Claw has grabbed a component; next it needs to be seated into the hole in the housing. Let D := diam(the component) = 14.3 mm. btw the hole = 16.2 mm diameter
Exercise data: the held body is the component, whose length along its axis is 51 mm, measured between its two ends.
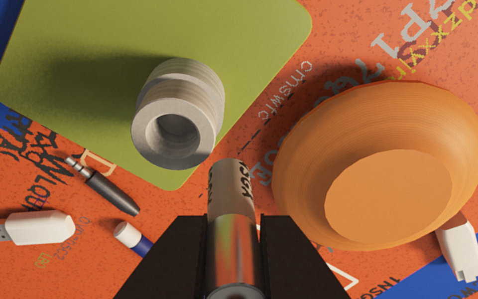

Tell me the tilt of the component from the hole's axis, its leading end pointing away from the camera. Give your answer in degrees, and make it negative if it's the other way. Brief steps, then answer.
If it were straight, the component would be seen about 37° from end-on
It's seen about 36° from end-on
Its rear end leans 37 - 36 = 1° nearer to the camera, so its leading end points further from the camera
=> 1
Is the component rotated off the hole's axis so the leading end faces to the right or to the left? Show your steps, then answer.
Leading end at [228, 174]
30 mm back along its center line: [232, 238]
If it were straight, that would be at [225, 240]
The difference has a component of 6.1 px to the right
At about 3.6 px/mm, that's 6.1 / 3.6 = 1.7 mm
Its rear end leans asin(1.7 / 30) = 3° that way, so its leading end points to the left
=> Left
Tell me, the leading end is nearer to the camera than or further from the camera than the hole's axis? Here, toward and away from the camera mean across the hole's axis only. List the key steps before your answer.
Leading end at [228, 174], hole at [172, 137]
Gap along the axis ≈ 1.5 mm
Pushed straight in, it lands at [228, 171]
Its miss has a component of 25.4 px further from the camera
Scale that way ≈ 2.42 px/mm
Offset = 25.4 / 2.42 = 10.5 mm
=> Further
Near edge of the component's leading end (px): [232, 157]
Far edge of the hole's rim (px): [170, 156]
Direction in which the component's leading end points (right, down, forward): [-0.06, -0.53, 0.84]
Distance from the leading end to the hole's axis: 23.1 mm
